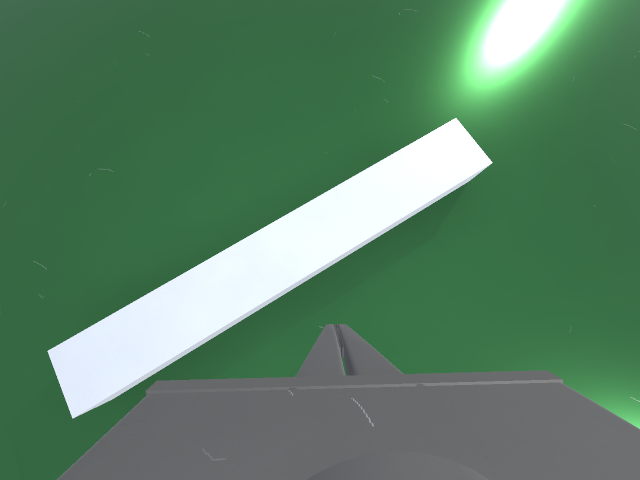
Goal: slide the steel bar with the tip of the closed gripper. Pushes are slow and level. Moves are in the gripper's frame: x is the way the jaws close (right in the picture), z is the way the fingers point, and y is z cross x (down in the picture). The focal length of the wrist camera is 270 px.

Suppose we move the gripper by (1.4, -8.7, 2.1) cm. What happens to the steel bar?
It slides, and turns counterclockwise by about 15° (seen from above).

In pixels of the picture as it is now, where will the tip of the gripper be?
(352, 180)

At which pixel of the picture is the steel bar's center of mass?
(291, 252)
